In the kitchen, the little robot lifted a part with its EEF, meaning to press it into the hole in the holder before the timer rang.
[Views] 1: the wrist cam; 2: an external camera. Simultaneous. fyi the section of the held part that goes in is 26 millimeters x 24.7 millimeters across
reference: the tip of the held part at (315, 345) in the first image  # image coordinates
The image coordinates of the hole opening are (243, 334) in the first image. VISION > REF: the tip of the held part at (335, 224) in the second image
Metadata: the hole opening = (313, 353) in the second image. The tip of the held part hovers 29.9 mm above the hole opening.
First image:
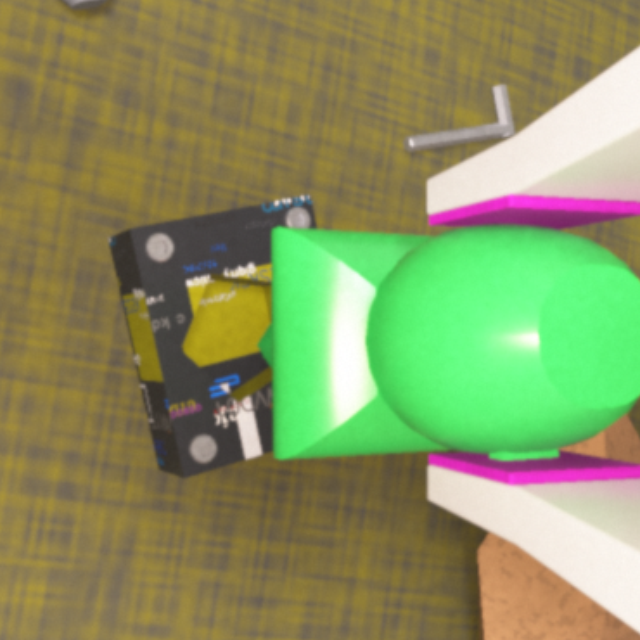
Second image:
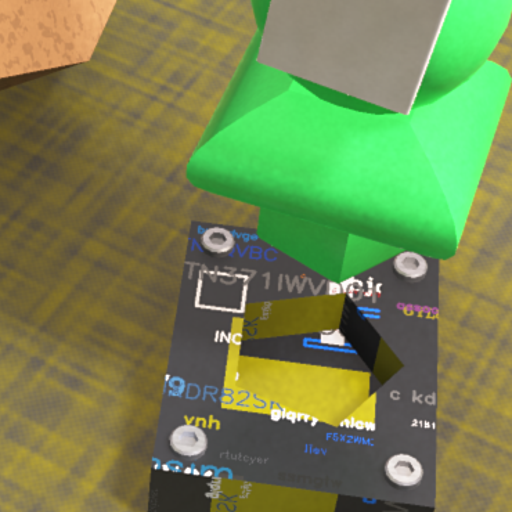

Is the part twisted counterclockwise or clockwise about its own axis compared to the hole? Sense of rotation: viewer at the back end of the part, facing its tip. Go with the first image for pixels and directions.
clockwise
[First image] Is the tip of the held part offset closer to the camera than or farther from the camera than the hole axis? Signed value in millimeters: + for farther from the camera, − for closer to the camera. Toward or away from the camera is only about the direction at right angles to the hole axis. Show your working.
The first image: tip at (315, 345), hole at (243, 334)
The second image: tip at (335, 224), hole at (313, 353)
Let g be the gap along the axis, d the offset away from the first image's camera, and s the offset downward in the first image
s ≈ 3.1 mm
In the first image it looks 13.9 mm out along the axis: 0.44 g + 0.9 d - 0.02 s = 13.9
In the second image it looks 21.3 mm out along the axis: 0.63 g + 0.08 d + 0.77 s = 21.3
Solving: g = 29.9 mm, d = 0.9 mm
Final answer: 0.9
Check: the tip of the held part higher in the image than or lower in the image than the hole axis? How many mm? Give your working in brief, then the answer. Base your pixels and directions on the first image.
Tip at (315, 345), hole at (243, 334)
Gap along the axis ≈ 29.9 mm
Pushed straight in, it lands at (247, 347)
Its miss has a component of 13.3 px down in the image
Scale that way ≈ 4.33 px/mm
Offset = 13.3 / 4.33 = 3.1 mm
Final answer: lower, 3.1 mm
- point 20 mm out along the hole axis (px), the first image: (286, 331)
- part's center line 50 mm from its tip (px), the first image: (498, 339)
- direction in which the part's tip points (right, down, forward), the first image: [-0.37, 0.03, 0.93]
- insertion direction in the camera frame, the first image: [-0.37, 0.03, 0.93]
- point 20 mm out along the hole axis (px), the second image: (327, 279)
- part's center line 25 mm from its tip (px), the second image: (356, 112)
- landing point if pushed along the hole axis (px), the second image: (313, 339)
